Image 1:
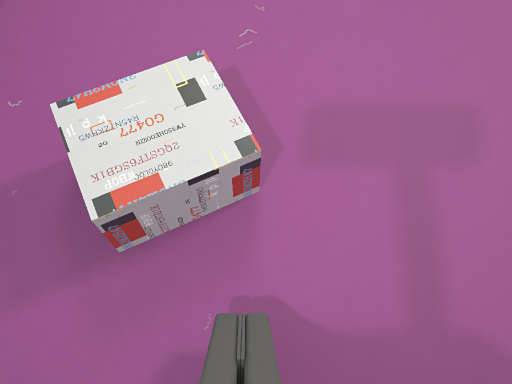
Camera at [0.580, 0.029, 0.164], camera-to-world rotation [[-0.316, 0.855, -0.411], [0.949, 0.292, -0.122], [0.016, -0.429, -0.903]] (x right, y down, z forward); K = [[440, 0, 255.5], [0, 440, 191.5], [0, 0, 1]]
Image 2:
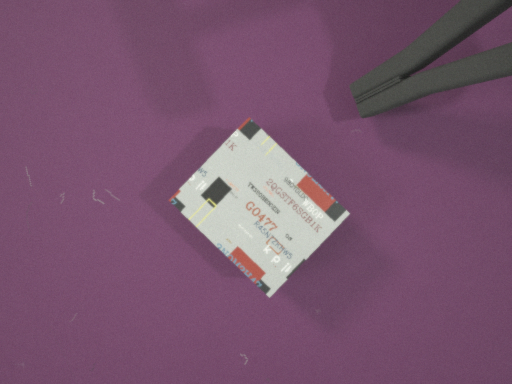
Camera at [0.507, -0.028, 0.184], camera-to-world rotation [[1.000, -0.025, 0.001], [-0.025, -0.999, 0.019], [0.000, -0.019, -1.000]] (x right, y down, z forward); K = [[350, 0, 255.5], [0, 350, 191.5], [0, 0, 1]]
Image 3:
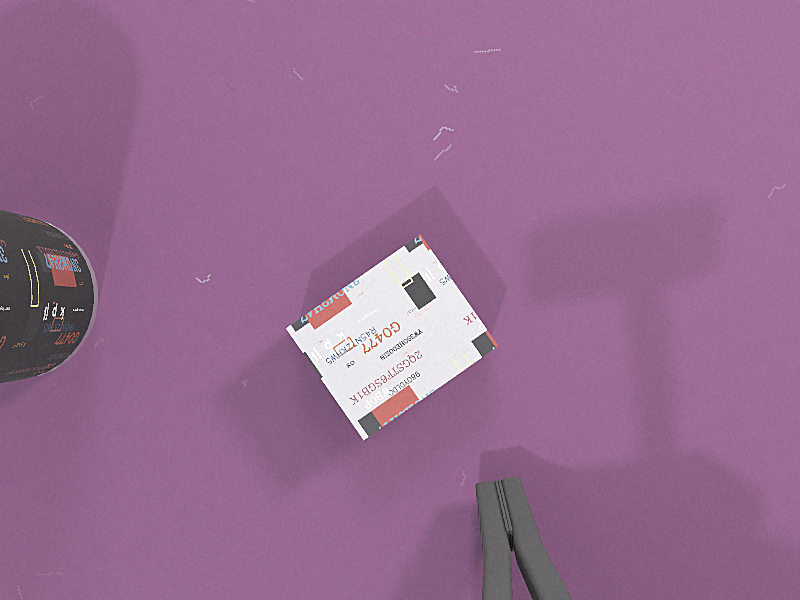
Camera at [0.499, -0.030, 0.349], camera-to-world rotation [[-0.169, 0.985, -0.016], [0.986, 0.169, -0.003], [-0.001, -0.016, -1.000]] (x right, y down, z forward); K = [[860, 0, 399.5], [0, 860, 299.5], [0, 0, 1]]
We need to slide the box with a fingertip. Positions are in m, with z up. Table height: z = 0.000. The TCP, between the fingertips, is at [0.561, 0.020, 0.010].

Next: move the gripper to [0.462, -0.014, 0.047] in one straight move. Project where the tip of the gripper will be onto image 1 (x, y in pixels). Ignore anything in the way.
[242, 16]

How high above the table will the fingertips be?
0.047 m

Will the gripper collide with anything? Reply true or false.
true
